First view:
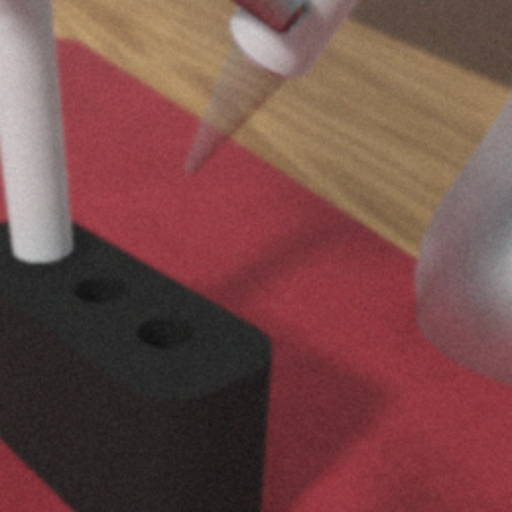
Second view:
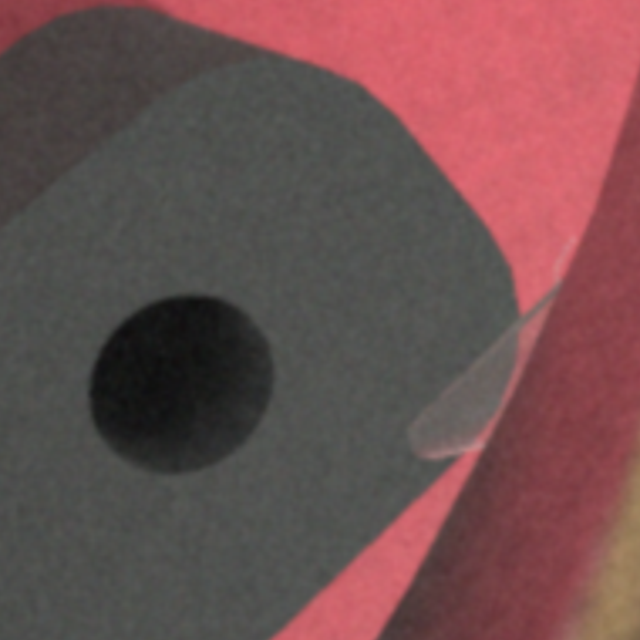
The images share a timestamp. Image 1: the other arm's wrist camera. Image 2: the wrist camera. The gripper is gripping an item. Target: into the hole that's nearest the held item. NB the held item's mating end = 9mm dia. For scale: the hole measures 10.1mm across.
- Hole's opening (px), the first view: x=166, y=332
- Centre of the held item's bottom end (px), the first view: x=189, y=169
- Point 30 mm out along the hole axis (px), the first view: x=163, y=162
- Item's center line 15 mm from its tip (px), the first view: x=241, y=89
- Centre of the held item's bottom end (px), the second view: x=425, y=438
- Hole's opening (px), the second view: x=183, y=384
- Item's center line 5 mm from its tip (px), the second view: x=488, y=405
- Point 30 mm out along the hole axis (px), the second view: x=346, y=537
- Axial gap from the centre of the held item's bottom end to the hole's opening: 30.2 mm
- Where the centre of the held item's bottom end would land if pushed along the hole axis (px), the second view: x=246, y=307
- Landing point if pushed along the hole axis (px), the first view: x=189, y=343
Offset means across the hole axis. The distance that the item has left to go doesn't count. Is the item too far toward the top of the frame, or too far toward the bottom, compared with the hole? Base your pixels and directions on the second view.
Too far toward the top
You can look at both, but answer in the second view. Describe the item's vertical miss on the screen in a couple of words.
Too far up
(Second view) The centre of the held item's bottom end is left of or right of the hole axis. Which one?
Right
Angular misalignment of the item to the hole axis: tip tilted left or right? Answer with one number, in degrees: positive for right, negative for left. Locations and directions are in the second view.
-15.9
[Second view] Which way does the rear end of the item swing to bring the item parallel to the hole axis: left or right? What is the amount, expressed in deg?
15.9 deg left
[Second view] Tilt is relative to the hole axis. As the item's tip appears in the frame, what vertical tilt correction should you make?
Tip tilted up
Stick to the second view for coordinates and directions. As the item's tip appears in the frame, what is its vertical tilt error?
Tip tilted down
